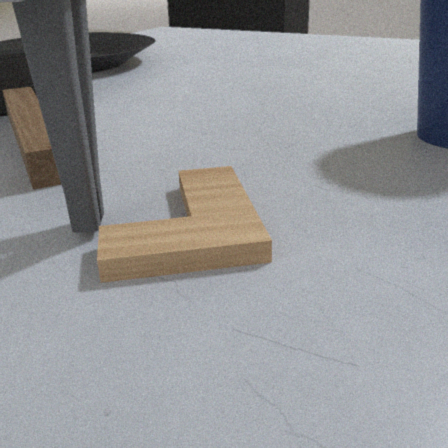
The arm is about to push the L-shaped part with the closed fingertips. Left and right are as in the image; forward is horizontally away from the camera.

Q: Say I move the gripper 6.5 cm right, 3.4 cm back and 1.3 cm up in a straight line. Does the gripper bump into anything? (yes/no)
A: yes
